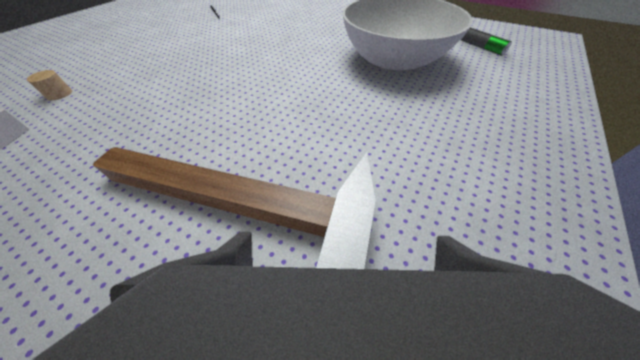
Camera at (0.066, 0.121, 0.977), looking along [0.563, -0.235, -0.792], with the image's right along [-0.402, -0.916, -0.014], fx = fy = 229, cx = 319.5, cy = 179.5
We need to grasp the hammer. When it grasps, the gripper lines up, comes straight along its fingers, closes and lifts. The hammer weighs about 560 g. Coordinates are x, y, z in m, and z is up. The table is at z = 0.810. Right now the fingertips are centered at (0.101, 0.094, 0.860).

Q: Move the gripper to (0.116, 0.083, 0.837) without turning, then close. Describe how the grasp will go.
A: It swings in the fingers, since they grip too far from its center of mass.
